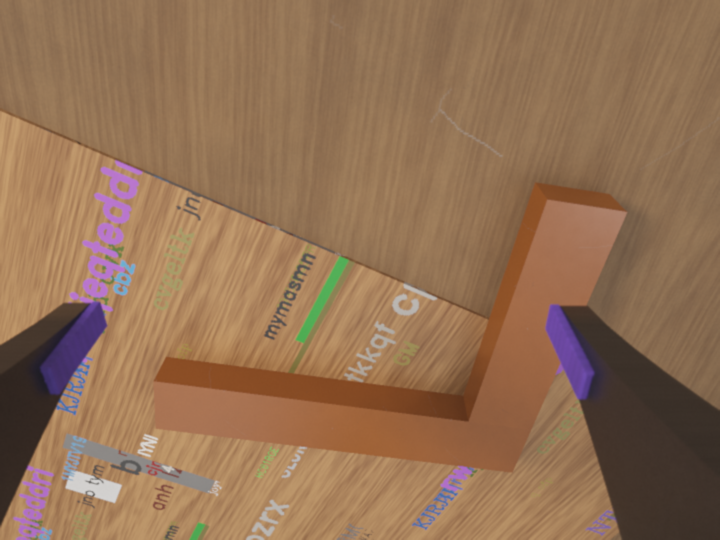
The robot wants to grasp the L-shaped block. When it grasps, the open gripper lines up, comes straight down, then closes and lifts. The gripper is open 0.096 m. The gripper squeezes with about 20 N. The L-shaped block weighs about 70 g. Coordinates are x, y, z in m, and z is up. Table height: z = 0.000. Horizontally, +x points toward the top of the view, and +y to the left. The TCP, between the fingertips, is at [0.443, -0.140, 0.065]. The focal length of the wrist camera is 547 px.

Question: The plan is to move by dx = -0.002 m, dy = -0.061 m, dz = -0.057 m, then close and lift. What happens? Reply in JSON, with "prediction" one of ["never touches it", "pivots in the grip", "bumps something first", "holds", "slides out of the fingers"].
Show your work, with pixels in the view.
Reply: Open fingertips: [379, 214] and [694, 215]
Their height above the table: 0.008 m
Way in: clear.
The fingers overlap it by 0.006 m from their tips.
Width at the pads: 0.024 m
Once gripped, the pads press on it head-on.
Weight: about 70 g
Center of mass: [411, 380], 0.082 m horizontally from the middle of where it's gripped
The pads can hold that.
Answer: {"prediction": "holds"}
